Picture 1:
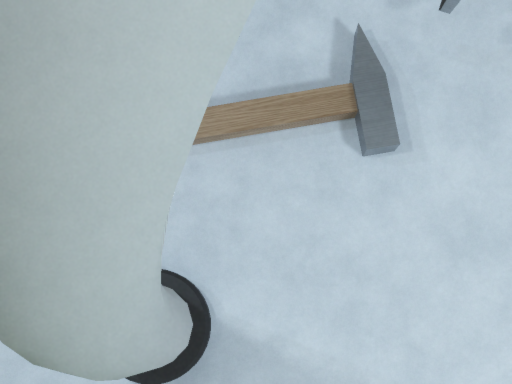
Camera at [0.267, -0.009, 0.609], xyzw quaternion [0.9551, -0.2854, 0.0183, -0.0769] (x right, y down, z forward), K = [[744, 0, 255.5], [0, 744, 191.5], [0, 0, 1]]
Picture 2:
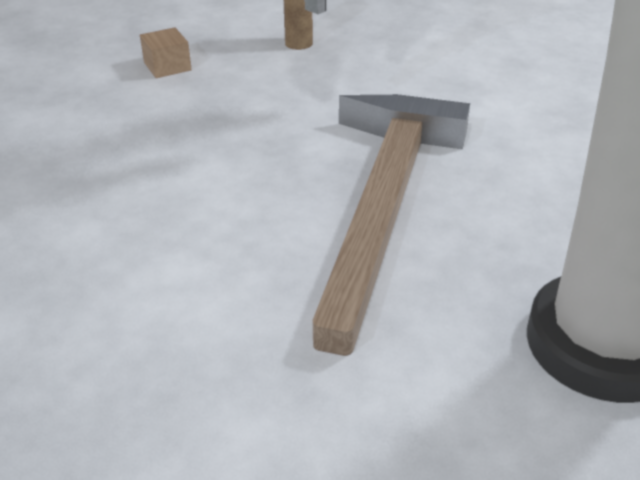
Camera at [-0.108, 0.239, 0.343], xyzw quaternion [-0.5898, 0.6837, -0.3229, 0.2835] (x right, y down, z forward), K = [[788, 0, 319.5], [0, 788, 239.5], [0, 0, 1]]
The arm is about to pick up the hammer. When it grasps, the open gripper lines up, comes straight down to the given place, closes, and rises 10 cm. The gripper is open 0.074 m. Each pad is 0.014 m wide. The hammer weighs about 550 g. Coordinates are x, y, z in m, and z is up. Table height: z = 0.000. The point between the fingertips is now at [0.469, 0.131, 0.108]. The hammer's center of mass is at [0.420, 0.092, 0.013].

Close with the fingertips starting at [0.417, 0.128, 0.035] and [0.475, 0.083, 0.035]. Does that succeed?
No
